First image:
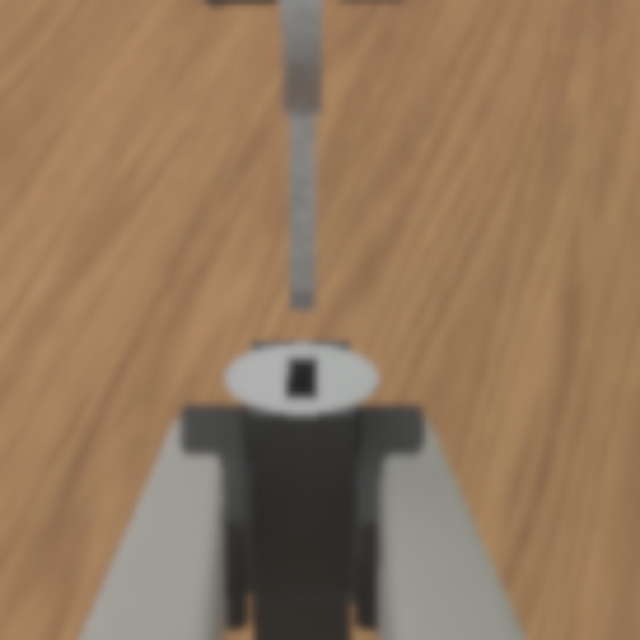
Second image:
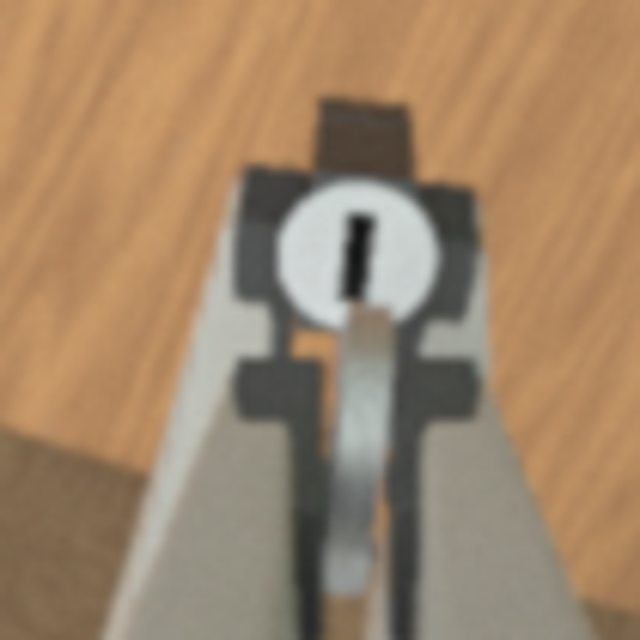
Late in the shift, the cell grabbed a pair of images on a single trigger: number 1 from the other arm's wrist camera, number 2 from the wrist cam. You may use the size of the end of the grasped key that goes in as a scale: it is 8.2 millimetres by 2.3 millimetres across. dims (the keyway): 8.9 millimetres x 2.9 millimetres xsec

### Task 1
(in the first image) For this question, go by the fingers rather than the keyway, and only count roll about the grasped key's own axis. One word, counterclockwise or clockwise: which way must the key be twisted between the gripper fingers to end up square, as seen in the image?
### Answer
counterclockwise
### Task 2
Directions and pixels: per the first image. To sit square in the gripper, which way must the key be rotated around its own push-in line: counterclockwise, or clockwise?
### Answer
It must be rotated counterclockwise, by 6 degrees.
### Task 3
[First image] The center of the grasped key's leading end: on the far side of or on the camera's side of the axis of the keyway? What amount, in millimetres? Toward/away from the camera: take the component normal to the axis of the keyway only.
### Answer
4.3 mm to the camera's side
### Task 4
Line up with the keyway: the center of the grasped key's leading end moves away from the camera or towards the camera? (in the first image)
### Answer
away
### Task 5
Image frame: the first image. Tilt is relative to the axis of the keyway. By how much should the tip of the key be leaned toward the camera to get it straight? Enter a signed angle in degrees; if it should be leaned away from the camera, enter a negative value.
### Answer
-4°
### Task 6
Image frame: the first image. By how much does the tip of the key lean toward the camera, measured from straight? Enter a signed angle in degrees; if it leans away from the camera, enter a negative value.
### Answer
4°
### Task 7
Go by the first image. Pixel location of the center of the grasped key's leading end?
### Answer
(302, 306)
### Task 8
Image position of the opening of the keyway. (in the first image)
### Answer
(301, 377)
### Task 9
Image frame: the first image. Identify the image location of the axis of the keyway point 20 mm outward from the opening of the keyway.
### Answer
(301, 177)
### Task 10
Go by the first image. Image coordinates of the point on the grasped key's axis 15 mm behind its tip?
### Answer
(302, 144)
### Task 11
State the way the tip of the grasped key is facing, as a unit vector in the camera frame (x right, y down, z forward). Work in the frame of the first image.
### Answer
[0.00, 0.99, 0.15]
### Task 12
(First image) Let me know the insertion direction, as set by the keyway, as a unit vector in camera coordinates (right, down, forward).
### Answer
[0.00, 0.98, 0.21]
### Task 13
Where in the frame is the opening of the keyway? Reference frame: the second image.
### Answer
(357, 257)
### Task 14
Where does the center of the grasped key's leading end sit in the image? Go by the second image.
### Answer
(353, 337)
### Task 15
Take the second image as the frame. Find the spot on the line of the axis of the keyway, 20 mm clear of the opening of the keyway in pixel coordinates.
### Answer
(357, 334)
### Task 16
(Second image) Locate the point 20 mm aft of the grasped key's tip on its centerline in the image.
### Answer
(354, 409)
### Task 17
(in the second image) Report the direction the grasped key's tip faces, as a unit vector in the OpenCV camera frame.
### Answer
[-0.02, -0.05, 1.00]
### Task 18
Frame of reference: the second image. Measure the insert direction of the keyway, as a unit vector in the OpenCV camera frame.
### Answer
[-0.02, -0.12, 0.99]
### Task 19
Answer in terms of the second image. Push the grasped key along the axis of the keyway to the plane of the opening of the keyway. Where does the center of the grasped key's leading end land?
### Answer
(353, 301)
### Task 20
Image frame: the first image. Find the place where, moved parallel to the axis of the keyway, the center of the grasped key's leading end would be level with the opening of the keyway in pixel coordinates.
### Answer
(302, 399)
